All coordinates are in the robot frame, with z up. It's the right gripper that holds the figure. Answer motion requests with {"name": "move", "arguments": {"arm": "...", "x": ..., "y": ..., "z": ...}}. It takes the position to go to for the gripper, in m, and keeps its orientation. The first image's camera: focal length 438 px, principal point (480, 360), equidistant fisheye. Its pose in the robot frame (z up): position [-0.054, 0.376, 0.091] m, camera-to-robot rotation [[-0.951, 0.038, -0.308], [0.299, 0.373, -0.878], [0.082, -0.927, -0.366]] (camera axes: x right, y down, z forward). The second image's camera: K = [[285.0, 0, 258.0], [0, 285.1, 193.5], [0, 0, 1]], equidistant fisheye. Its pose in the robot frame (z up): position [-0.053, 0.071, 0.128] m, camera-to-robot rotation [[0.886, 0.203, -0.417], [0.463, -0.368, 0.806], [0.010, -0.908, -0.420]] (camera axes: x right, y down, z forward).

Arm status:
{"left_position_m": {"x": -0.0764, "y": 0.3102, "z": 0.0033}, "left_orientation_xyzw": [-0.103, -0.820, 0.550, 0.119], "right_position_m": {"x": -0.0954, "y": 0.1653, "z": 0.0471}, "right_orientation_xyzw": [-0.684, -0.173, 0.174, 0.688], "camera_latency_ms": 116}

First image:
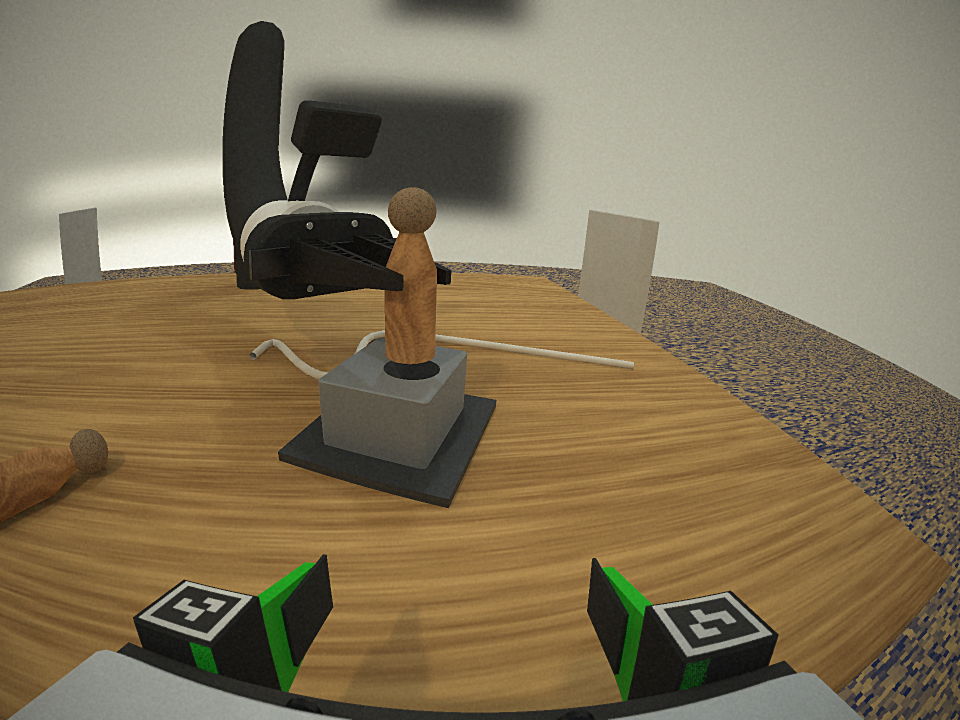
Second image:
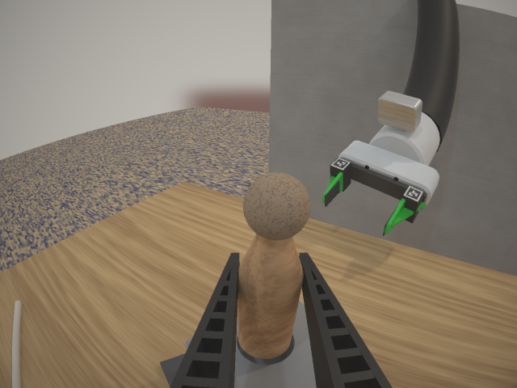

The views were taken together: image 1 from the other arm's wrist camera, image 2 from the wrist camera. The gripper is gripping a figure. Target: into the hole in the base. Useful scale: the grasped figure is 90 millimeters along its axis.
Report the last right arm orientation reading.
[-0.684, -0.173, 0.174, 0.688]

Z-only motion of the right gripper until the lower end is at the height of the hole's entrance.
{"name": "move", "arguments": {"arm": "right", "x": -0.0954, "y": 0.1653, "z": 0.0403}}
